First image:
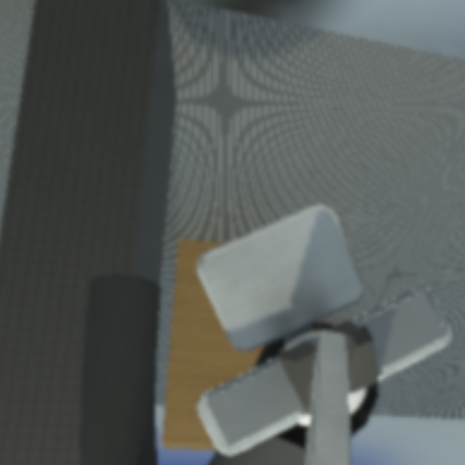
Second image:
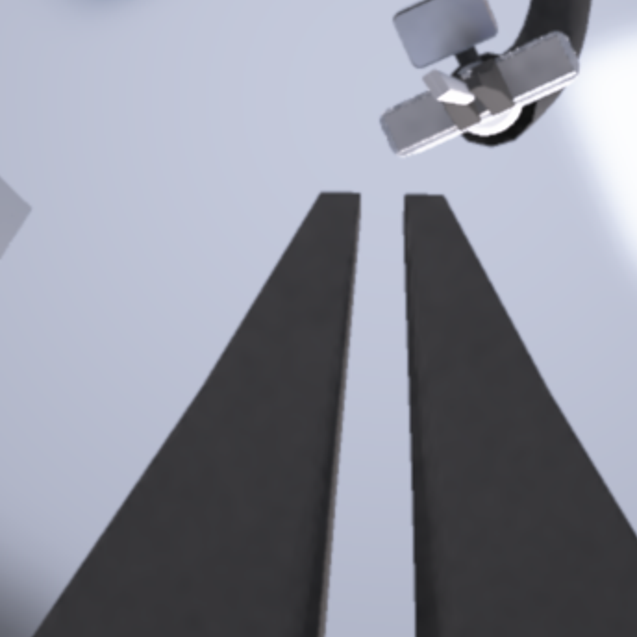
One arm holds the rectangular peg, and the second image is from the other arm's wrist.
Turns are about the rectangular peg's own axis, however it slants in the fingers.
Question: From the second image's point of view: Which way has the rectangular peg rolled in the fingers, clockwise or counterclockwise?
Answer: Counterclockwise
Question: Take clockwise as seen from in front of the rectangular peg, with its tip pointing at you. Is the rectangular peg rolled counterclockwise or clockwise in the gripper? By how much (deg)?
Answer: 8° counterclockwise
